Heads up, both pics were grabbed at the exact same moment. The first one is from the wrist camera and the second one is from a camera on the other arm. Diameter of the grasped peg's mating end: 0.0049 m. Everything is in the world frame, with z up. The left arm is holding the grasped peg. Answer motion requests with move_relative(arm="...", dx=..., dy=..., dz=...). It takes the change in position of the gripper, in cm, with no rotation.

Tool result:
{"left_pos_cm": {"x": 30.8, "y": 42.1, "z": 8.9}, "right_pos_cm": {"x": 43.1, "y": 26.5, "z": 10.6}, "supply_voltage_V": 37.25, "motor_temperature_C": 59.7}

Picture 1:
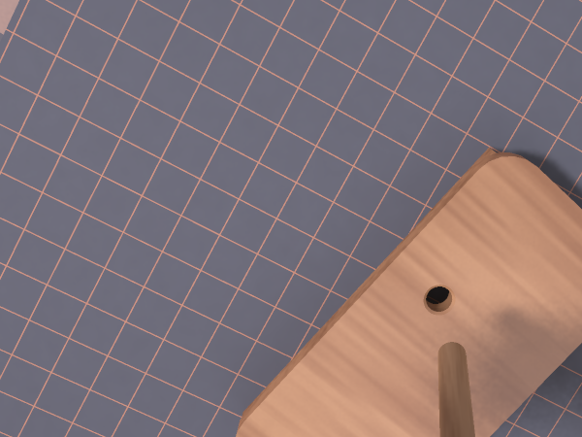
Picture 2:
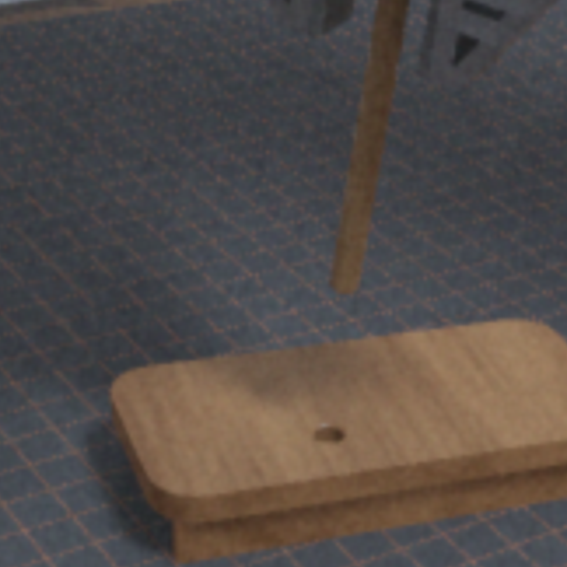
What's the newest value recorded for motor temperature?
59.7 C
